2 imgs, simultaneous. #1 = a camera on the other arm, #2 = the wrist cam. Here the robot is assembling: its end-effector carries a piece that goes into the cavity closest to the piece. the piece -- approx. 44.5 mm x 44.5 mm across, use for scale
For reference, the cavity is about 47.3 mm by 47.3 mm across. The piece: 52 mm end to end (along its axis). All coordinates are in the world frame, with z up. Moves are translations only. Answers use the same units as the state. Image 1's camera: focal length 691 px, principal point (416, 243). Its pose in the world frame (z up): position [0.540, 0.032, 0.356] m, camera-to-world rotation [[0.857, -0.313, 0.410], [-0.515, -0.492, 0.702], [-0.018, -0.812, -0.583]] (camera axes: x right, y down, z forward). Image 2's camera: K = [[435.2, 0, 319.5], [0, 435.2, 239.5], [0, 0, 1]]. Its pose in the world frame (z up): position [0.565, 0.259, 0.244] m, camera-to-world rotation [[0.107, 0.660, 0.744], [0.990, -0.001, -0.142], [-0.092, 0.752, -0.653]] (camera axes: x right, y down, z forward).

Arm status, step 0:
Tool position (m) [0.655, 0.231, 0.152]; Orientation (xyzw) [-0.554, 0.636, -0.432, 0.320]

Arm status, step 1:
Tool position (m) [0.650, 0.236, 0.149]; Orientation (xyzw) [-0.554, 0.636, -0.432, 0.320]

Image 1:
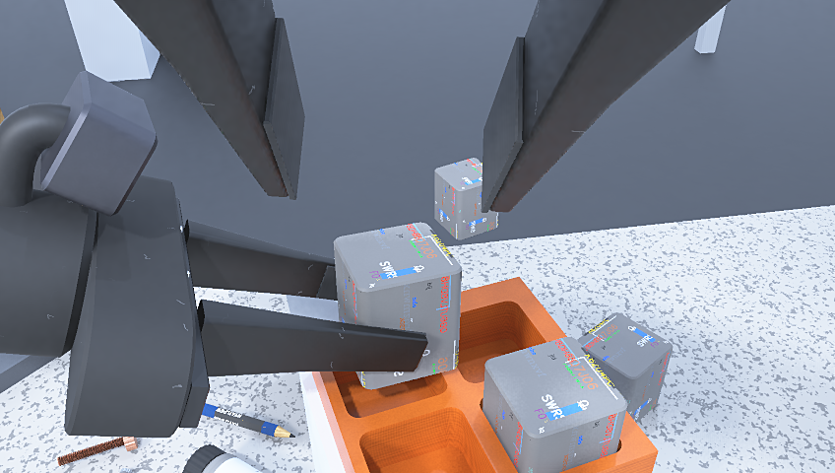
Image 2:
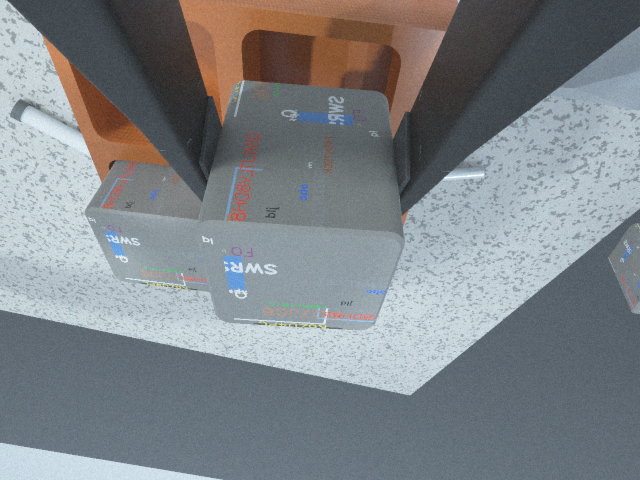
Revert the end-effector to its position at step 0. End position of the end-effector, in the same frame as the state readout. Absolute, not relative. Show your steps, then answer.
Now at [0.650, 0.236, 0.149]
Move by [0.005, -0.005, 0.003]
x: 0.650 + 0.005 = 0.655
y: 0.236 - 0.005 = 0.231
z: 0.149 + 0.003 = 0.152
Answer: [0.655, 0.231, 0.152]
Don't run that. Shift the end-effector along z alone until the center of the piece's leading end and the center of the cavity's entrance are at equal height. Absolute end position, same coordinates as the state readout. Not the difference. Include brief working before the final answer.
Now at [0.650, 0.236, 0.149]
Move by [0.000, 0.000, -0.012]
x: 0.650 + 0.000 = 0.650
y: 0.236 + 0.000 = 0.236
z: 0.149 - 0.012 = 0.137
Answer: [0.650, 0.236, 0.137]
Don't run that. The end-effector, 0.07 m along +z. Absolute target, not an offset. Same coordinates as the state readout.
[0.650, 0.236, 0.219]
